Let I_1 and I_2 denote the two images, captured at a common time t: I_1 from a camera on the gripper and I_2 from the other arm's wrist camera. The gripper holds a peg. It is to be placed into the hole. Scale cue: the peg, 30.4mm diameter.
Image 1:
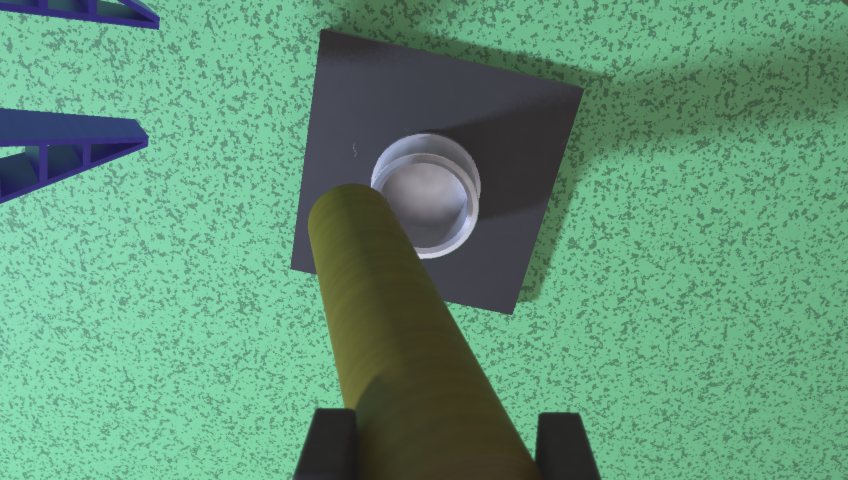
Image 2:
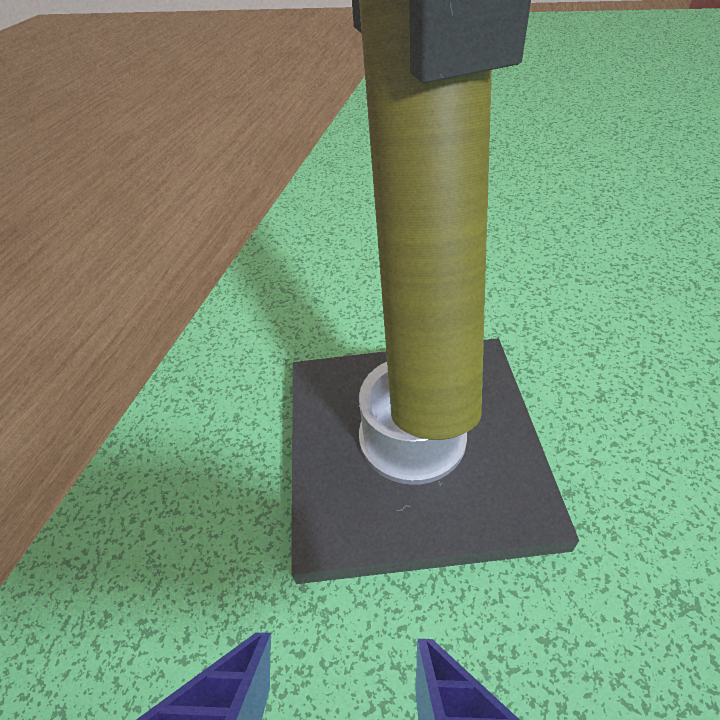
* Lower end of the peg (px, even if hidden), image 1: (350, 221)
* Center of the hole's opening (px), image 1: (422, 208)
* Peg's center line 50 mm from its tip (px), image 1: (377, 294)
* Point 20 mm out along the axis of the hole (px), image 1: (420, 227)
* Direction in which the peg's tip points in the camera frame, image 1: [-0.27, -0.44, 0.86]
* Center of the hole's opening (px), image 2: (412, 395)
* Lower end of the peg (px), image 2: (435, 415)
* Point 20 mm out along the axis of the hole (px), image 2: (412, 361)
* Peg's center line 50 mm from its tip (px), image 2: (432, 276)
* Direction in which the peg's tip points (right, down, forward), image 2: [0.09, 0.87, 0.48]
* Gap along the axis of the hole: 19 mm
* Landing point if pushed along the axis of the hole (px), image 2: (433, 446)
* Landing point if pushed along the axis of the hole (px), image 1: (358, 204)
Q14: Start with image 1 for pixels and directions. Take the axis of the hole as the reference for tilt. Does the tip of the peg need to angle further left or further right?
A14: Further right
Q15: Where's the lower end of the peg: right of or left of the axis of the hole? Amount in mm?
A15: Left, 24 mm
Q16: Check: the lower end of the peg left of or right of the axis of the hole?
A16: Left
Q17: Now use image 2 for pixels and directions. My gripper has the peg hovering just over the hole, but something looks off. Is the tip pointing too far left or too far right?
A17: Too far right.
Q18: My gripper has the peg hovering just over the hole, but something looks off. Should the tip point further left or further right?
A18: Further left.
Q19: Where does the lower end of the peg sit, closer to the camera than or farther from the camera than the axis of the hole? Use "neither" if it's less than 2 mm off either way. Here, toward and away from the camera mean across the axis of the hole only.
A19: Closer
